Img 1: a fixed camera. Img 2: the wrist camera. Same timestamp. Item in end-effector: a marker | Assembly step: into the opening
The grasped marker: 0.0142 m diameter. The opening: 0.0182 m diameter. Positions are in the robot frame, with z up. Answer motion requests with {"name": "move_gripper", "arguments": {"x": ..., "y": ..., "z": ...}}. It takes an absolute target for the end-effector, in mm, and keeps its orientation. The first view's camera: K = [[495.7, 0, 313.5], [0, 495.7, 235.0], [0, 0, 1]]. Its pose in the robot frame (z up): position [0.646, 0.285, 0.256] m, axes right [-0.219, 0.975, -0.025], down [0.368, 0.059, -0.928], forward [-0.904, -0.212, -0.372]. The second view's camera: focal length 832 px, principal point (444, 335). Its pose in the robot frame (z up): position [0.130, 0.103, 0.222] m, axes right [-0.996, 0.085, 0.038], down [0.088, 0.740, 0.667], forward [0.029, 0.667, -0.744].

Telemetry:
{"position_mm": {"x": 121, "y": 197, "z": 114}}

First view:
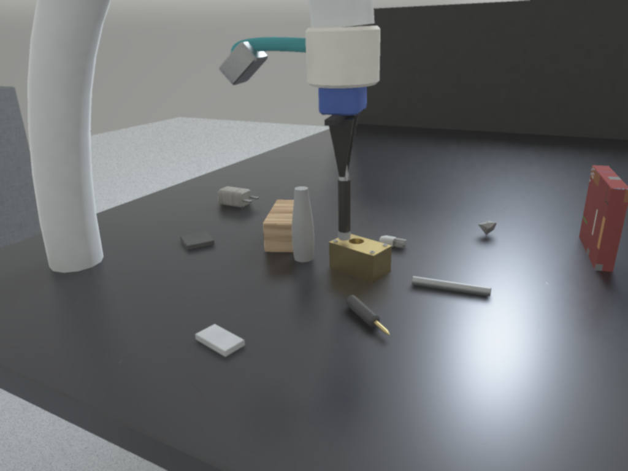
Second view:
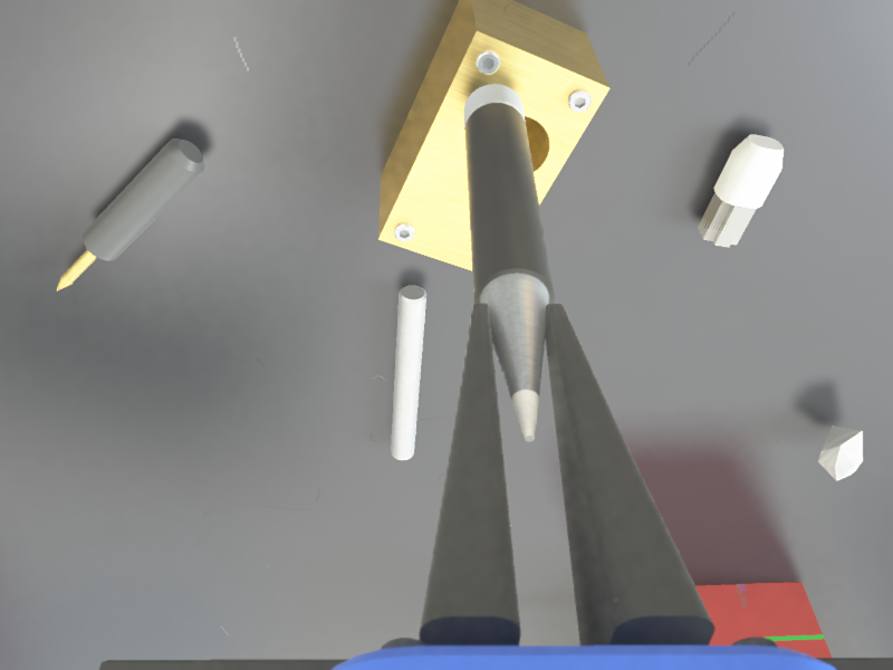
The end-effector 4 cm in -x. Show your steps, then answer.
Now at {"x": 121, "y": 197, "z": 114}
Move by {"x": -40, "y": 0, "z": 0}
x: 121 - 40 = 81
y: 197 + 0 = 197
z: 114 + 0 = 114
Answer: {"name": "move_gripper", "arguments": {"x": 81, "y": 197, "z": 114}}

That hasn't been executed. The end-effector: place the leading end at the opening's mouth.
{"name": "move_gripper", "arguments": {"x": 116, "y": 210, "z": 110}}
